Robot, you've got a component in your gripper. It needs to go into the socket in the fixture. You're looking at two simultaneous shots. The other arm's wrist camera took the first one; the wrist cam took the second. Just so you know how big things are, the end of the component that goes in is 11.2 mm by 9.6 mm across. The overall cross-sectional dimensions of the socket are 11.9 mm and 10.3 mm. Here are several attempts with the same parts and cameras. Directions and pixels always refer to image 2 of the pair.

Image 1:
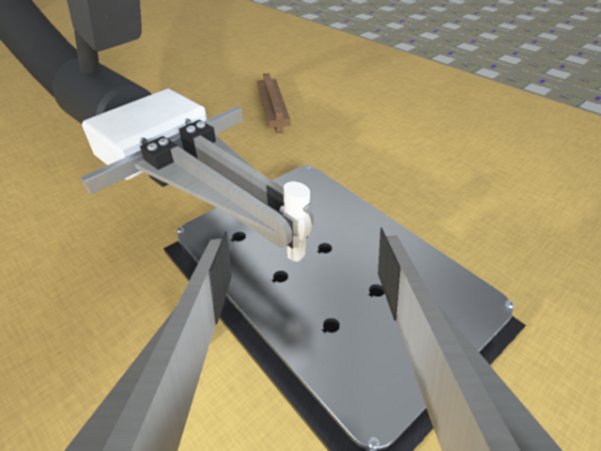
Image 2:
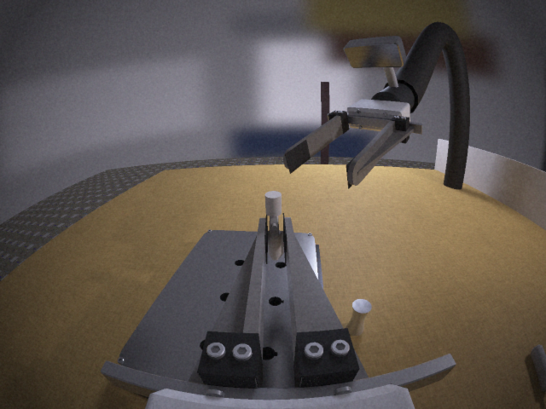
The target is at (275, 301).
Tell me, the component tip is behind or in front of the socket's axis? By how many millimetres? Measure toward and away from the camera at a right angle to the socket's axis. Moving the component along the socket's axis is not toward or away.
15.6 mm behind
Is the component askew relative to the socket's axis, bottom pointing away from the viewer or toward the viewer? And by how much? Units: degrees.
0°
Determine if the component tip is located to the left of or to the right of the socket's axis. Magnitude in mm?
0.9 mm right
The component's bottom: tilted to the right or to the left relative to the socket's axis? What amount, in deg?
0°
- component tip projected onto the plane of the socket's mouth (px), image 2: (275, 287)

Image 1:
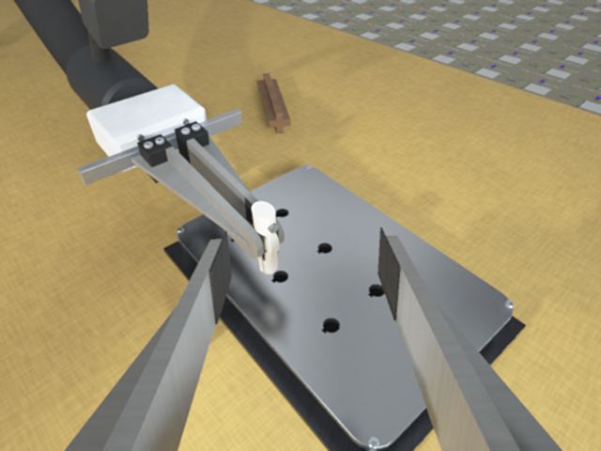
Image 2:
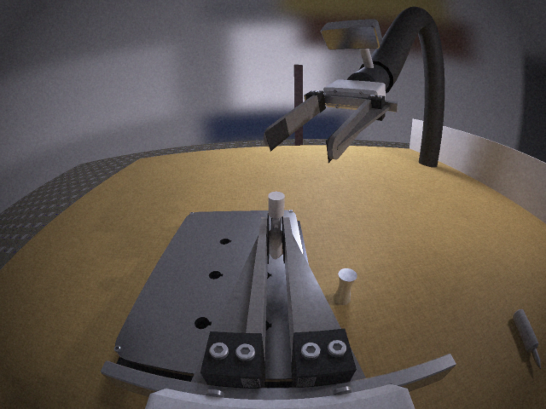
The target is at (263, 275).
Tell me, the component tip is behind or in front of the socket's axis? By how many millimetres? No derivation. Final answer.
2.9 mm behind
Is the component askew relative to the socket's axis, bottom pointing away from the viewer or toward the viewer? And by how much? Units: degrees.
0°
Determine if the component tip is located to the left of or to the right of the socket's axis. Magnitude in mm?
9.7 mm right
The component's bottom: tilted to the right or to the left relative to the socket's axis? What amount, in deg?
2° left
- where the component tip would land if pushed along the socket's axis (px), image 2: (275, 272)

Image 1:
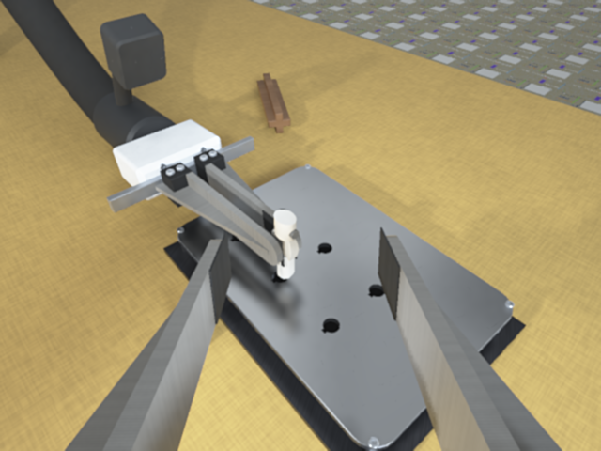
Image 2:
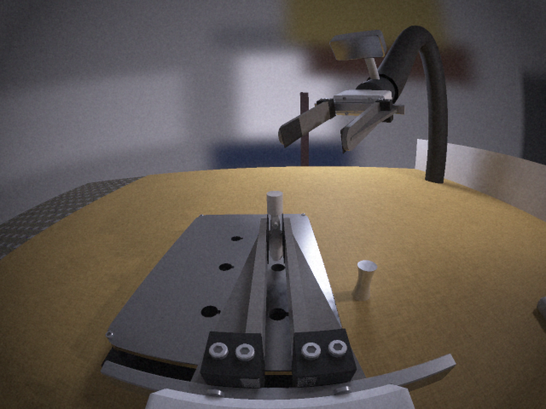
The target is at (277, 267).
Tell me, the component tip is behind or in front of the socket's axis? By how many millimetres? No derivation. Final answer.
4.9 mm behind
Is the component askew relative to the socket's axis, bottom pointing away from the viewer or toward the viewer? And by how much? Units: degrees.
0°
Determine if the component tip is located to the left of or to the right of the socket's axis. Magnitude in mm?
1.4 mm left
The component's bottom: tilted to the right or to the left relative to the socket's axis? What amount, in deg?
0°
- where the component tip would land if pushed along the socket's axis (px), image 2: (276, 263)
